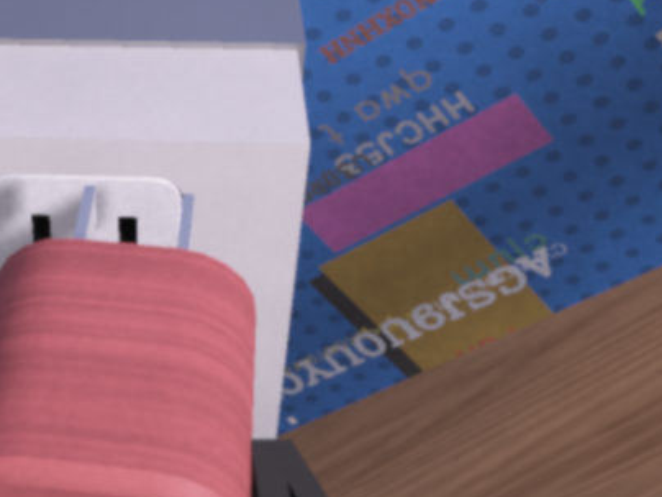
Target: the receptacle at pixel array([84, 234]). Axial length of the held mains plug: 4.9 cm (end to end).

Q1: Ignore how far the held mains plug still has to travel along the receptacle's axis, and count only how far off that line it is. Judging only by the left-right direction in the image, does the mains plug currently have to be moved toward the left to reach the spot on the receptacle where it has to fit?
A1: Yes
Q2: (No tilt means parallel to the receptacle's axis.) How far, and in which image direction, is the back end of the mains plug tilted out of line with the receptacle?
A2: 4° to the left
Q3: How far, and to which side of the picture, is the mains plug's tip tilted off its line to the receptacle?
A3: 4° to the right
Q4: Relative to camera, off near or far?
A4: Near
